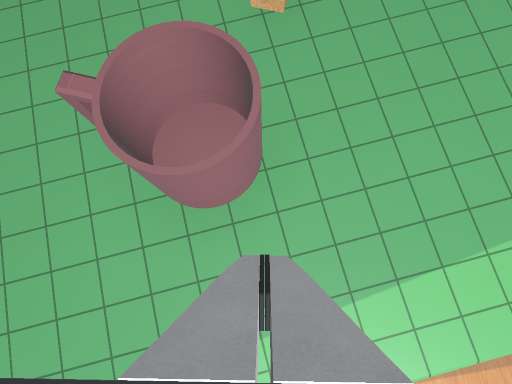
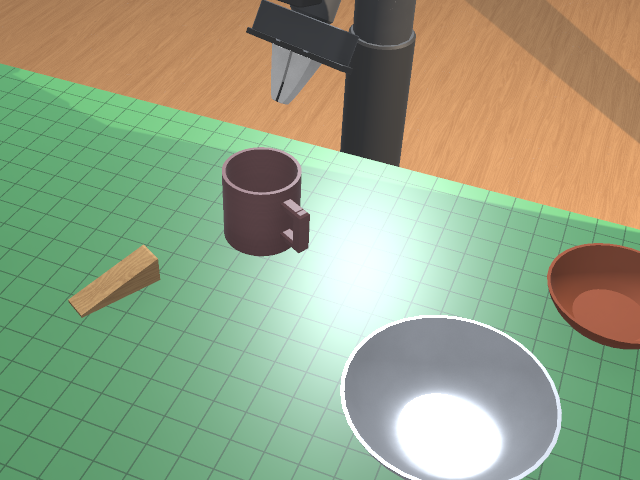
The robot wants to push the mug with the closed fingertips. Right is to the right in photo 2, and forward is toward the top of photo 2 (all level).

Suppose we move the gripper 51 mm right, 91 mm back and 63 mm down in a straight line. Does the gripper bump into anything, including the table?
No
